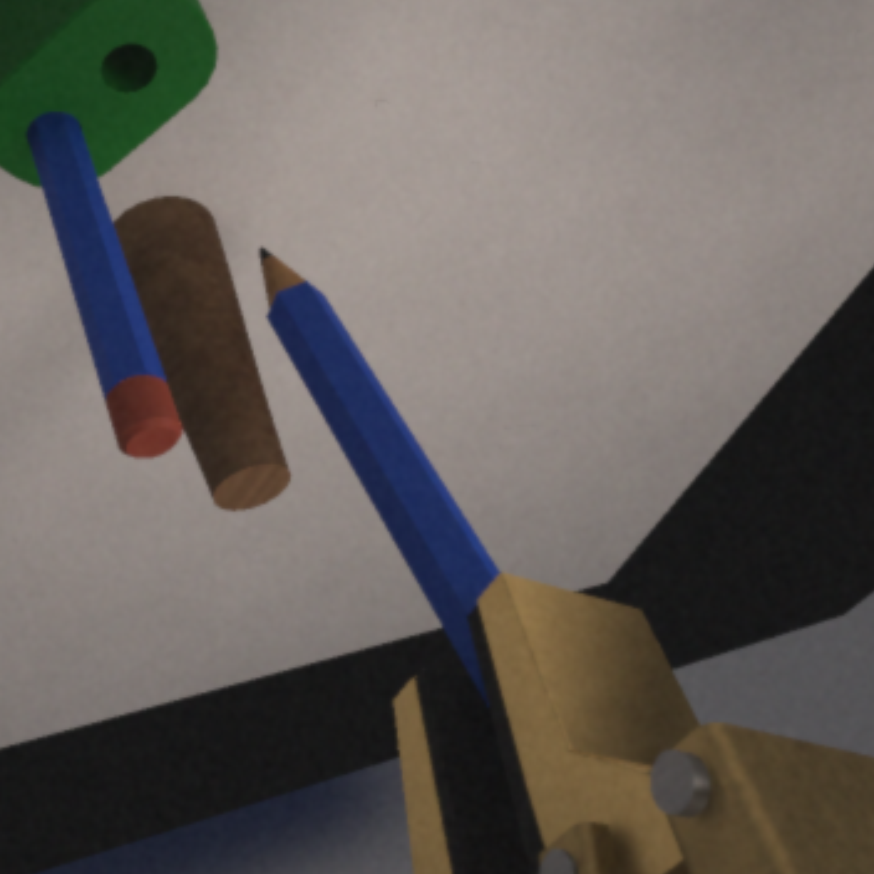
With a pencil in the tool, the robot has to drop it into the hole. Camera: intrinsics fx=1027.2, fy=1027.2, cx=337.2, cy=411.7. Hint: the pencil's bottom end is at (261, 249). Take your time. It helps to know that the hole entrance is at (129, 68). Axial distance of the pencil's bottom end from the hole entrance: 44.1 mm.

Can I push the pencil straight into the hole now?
Not yet. Tilt the pencil's rear end 5 degrees left and 5 degrees to the far side, pivoting on its leading end. Shift the pencil 9 mm left and 7 mm to the near side. Then guide it straight in.
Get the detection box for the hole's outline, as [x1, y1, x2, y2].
[101, 43, 157, 92]
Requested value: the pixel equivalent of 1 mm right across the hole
5.7
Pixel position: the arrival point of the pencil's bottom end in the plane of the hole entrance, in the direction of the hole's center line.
(187, 80)
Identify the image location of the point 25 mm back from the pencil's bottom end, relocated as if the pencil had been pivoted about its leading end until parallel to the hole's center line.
(314, 368)
